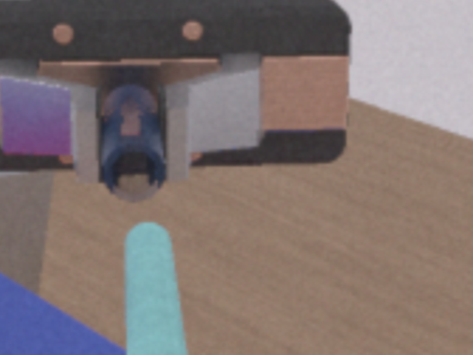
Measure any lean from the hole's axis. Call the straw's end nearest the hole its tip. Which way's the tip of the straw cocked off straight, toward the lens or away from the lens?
Away
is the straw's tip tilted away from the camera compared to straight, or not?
yes
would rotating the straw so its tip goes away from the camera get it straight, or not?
no
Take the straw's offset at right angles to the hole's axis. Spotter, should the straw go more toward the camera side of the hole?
No
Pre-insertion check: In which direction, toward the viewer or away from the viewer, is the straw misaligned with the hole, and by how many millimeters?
Toward the viewer, 4.6 mm
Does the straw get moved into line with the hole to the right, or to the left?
left
